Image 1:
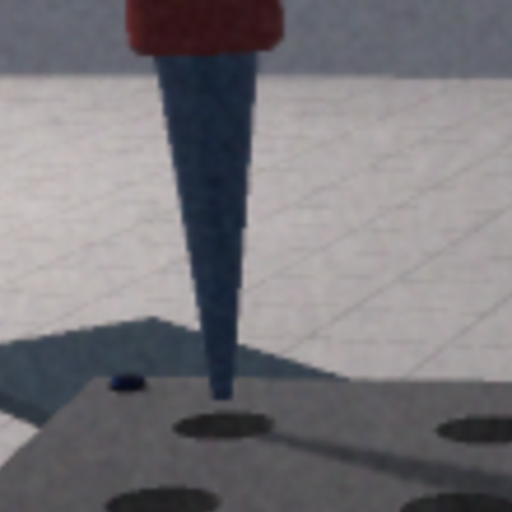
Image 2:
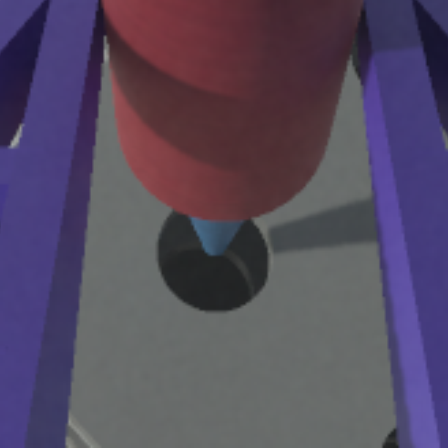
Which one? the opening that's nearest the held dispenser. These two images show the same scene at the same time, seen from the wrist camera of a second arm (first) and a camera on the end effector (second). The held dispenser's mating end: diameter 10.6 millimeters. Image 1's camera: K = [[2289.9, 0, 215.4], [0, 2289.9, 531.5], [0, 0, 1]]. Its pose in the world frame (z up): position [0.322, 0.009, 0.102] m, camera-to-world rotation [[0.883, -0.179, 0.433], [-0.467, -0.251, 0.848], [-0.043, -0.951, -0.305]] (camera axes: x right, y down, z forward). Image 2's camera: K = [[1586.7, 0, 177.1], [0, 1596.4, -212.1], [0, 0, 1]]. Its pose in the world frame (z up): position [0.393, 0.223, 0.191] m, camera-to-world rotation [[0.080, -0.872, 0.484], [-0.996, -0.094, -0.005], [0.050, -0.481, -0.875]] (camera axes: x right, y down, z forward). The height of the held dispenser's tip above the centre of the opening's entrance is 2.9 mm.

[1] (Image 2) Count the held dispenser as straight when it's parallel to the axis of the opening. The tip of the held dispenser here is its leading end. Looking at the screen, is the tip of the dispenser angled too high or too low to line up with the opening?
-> Too low

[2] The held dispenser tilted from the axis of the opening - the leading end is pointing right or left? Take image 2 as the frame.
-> right

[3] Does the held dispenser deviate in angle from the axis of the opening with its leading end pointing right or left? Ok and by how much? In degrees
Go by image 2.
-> right, 3.1°
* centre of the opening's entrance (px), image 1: (224,425)
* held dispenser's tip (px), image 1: (222,398)
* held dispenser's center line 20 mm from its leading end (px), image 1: (213,205)
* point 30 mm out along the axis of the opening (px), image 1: (212,137)
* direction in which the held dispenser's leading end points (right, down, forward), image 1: [0.05, 0.97, 0.25]
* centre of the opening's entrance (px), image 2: (215,251)
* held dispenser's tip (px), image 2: (214,244)
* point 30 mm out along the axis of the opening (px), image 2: (242,163)
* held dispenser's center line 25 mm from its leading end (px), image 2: (220,161)
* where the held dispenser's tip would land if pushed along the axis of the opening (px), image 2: (212,251)
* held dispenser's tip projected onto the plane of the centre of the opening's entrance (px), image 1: (223,425)
